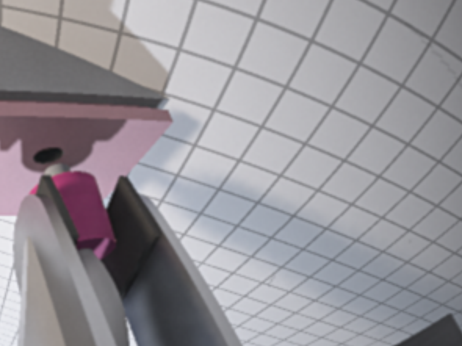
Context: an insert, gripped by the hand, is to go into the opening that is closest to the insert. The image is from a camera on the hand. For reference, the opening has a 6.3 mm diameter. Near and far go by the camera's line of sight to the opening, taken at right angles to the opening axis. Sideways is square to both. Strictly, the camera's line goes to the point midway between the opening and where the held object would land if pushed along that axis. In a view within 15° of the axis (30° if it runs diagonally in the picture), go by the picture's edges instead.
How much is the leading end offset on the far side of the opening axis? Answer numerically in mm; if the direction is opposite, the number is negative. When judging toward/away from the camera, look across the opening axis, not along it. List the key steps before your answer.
Leading end at (56, 170), opening at (48, 155)
Gap along the axis ≈ 0.3 mm
Pushed straight in, it lands at (56, 169)
Its miss has a component of 15.5 px away from the camera
Scale that way ≈ 2.21 px/mm
Offset = 15.5 / 2.21 = 7.0 mm
Answer: 7.0
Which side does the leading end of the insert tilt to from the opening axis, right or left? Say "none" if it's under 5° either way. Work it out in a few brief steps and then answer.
Leading end at (56, 170)
20 mm back along its center line: (79, 255)
If it were straight, that would be at (75, 257)
The difference has a component of 4.3 px right
At about 4.87 px/mm, that's 4.3 / 4.87 = 0.9 mm
Its rear end leans asin(0.9 / 20) = 3° that way, so its leading end points left
Answer: none
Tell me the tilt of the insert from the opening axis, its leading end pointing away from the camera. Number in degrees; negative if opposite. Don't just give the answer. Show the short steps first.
If it were straight, the insert would be seen about 63° from end-on
It's seen about 61° from end-on
Its rear end leans 63 - 61 = 2° toward the camera, so its leading end points away from the camera
Answer: 2
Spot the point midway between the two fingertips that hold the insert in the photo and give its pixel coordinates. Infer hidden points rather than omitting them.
(71, 212)
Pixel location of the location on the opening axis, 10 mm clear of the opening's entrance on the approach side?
(58, 199)
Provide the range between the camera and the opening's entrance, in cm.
9.9 cm
